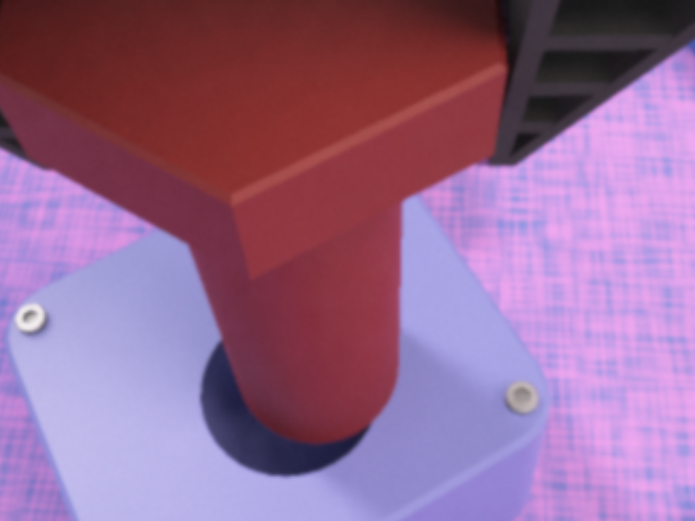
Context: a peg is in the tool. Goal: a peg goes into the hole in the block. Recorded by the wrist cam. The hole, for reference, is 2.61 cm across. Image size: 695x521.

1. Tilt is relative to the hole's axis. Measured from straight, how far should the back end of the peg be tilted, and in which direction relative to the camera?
4°, away from the camera
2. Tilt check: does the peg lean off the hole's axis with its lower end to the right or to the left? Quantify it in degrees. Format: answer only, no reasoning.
Left, 1°
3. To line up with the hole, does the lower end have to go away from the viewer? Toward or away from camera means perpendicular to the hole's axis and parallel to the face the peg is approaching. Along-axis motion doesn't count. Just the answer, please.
No
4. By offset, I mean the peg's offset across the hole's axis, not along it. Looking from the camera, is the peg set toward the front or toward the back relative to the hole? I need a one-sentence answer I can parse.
It is set toward the back.
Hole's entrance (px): [290, 386]
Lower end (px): [318, 362]
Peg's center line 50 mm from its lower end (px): [290, 192]
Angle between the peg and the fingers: 0°
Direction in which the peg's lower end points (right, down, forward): [0.03, 0.52, 0.85]
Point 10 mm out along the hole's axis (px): [282, 357]
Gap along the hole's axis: 0.9 mm
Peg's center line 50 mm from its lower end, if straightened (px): [274, 170]
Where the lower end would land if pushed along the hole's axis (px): [318, 364]
